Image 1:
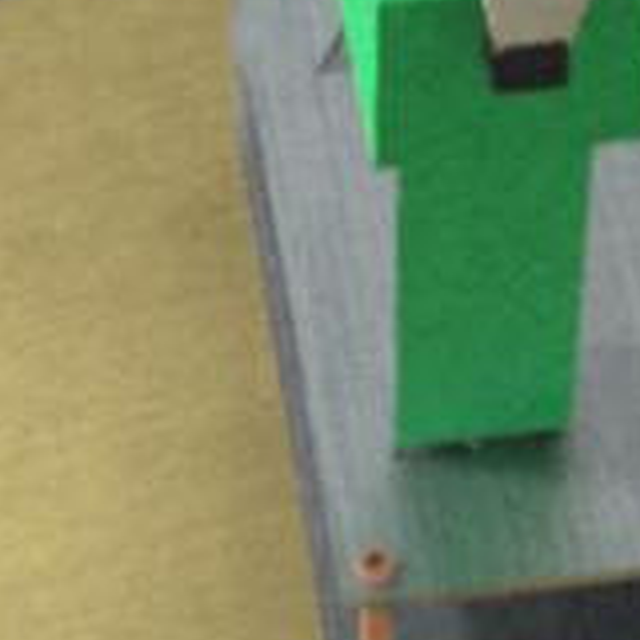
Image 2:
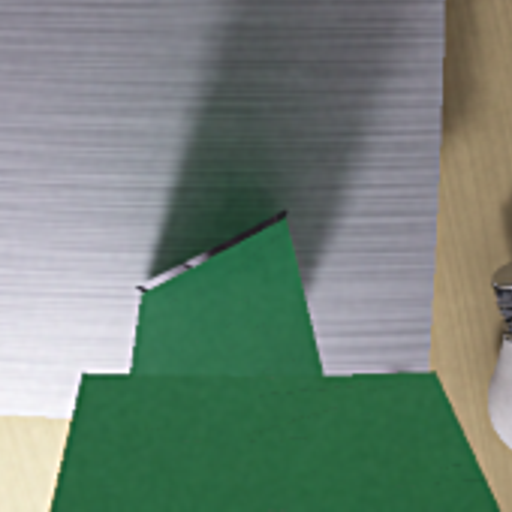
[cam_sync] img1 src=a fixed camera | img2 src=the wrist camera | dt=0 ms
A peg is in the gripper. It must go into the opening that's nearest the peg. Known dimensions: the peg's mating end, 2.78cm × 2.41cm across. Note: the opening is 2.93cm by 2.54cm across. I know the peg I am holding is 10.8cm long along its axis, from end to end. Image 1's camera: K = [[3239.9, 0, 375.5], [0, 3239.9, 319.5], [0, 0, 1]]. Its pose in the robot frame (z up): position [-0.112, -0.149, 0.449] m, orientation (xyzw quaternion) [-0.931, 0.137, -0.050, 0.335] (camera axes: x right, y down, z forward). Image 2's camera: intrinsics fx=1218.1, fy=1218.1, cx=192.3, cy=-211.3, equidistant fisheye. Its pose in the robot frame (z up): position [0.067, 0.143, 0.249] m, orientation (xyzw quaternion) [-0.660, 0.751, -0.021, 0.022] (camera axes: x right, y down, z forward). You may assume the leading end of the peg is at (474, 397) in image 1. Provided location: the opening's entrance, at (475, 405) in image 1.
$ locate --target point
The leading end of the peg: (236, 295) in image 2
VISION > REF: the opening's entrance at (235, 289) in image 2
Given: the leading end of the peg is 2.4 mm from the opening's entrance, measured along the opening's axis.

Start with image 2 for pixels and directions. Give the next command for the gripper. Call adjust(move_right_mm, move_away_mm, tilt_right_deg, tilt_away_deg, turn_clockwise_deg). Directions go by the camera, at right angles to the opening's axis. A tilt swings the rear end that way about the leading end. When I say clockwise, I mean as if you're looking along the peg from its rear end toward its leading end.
adjust(-0.1, -0.2, 0, 0, 0)
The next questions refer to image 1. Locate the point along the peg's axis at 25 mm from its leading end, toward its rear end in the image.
(478, 294)
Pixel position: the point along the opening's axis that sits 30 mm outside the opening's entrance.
(480, 281)
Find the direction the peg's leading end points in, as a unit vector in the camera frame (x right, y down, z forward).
[0.00, 0.64, 0.77]
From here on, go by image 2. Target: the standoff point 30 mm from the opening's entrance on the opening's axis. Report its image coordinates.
(240, 357)
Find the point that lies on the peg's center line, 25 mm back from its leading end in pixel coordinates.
(241, 351)
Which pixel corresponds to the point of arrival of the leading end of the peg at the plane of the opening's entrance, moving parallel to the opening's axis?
(235, 290)
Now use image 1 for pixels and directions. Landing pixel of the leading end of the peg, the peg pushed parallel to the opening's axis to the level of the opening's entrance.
(474, 406)
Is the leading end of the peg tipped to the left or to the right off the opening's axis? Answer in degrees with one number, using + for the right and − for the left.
0.0
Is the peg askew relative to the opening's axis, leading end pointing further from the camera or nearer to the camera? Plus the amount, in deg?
0.0°
